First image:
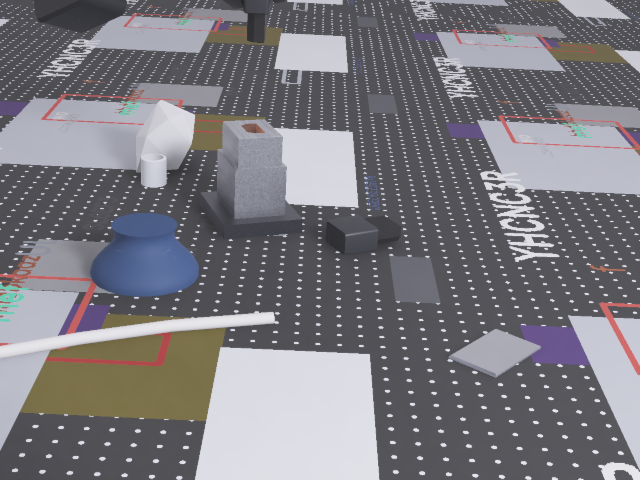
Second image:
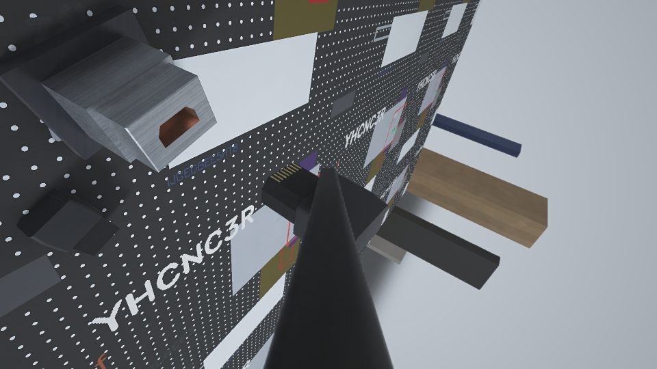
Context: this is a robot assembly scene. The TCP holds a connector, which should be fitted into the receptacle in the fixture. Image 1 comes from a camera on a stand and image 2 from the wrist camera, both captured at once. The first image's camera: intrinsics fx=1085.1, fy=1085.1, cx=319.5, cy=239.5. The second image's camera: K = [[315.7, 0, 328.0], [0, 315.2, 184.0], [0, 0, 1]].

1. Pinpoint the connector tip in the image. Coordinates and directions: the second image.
(279, 179)

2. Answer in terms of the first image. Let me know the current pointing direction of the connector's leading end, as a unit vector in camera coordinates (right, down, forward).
[-0.06, 0.89, 0.44]

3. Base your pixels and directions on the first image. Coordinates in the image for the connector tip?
(256, 38)

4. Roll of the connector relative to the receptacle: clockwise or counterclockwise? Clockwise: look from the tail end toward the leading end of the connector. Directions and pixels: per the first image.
Clockwise

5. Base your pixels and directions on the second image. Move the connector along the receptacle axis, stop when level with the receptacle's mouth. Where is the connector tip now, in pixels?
(179, 126)

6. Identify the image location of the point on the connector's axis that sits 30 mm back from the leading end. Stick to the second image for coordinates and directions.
(360, 229)

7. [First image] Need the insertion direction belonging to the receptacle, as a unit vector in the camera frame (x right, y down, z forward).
[-0.05, 0.92, 0.38]

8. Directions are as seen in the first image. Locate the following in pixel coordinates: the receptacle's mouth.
(252, 128)

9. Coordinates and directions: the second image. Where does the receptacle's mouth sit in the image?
(178, 125)

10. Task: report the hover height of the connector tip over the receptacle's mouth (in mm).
45 mm

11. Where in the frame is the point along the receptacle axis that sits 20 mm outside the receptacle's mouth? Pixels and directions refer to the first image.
(253, 89)

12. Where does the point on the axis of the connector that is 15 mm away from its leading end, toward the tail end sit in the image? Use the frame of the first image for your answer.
(257, 7)

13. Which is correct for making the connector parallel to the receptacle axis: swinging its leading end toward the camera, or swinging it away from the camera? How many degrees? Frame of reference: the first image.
Toward, 4°

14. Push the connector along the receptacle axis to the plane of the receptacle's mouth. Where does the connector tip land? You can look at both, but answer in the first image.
(253, 128)

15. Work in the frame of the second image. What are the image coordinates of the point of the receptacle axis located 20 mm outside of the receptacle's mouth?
(219, 146)
